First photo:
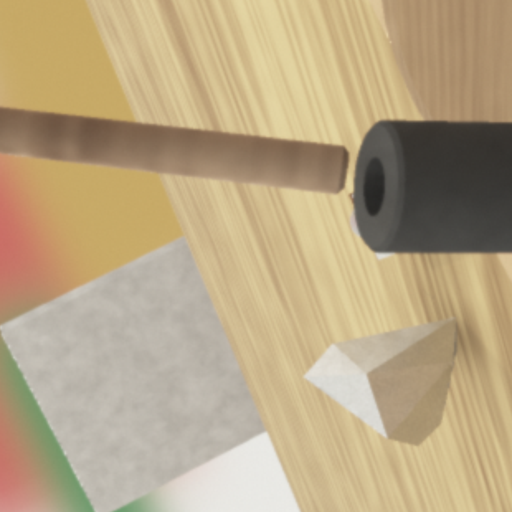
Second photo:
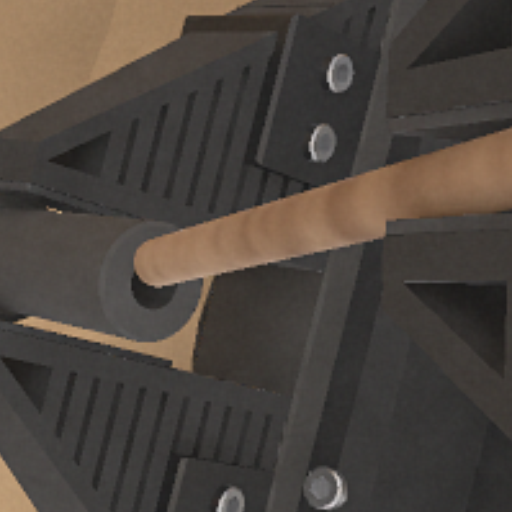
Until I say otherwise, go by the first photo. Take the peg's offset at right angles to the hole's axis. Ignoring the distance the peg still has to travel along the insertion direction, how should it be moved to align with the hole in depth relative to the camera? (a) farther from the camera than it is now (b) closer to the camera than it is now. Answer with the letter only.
b
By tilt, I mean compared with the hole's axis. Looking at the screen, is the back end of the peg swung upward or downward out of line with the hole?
upward
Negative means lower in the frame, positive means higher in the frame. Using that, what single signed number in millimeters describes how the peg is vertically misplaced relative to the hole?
+1 mm
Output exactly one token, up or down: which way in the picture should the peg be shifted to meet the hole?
down
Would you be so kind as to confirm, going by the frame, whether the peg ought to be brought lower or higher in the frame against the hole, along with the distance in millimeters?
Lower, 1 mm
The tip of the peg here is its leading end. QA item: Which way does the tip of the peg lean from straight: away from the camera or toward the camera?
The tip leans 16° toward the camera.
